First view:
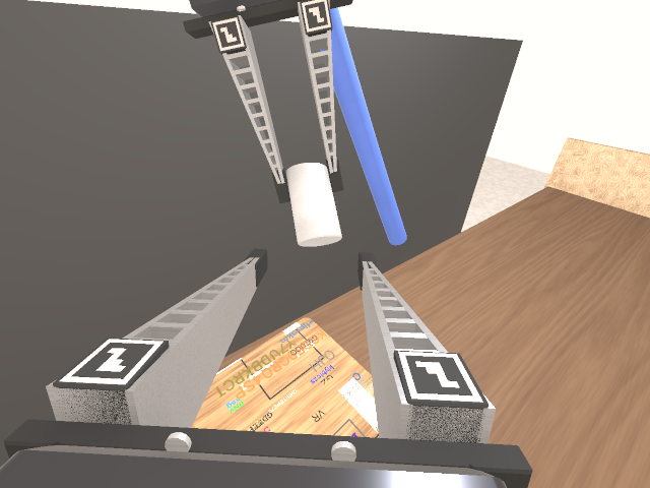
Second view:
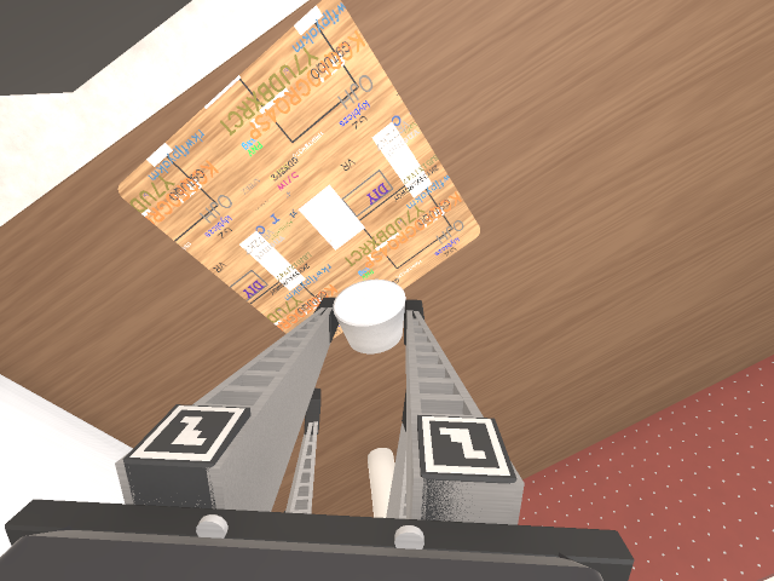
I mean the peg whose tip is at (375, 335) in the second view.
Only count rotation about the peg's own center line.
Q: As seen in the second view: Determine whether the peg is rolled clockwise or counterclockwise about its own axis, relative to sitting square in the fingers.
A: counterclockwise
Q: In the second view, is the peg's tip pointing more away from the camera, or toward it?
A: away
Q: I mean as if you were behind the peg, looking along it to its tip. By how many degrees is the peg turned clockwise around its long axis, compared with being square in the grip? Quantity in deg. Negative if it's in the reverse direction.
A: -15
